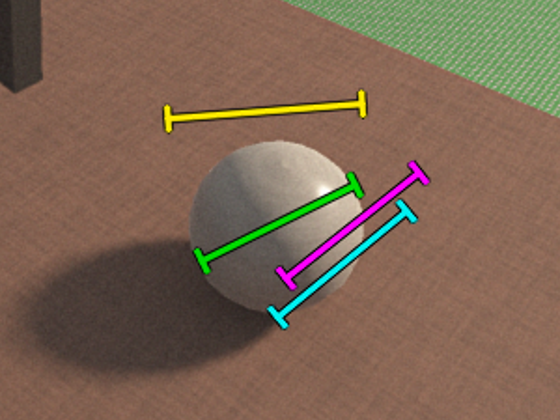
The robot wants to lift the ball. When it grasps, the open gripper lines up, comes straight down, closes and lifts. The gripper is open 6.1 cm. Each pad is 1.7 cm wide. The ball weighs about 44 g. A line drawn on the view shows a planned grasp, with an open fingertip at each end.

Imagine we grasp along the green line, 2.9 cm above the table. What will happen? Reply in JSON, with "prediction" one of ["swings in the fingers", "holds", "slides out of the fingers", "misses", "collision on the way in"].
{"prediction": "holds"}
